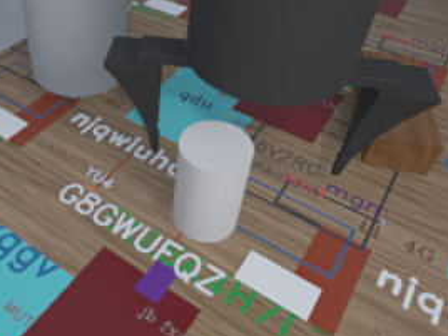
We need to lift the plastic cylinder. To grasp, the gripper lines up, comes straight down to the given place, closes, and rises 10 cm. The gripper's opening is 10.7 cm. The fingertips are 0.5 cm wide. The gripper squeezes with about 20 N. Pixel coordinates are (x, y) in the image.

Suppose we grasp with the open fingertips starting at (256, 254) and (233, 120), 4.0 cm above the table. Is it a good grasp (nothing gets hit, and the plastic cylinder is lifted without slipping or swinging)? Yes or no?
No
